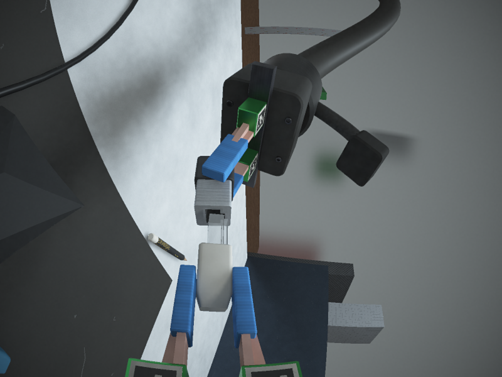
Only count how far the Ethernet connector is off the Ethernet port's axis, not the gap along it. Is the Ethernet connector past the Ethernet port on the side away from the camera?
No
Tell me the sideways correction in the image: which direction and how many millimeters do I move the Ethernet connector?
Left, 1.4 mm
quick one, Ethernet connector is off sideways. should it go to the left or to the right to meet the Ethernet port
to the left
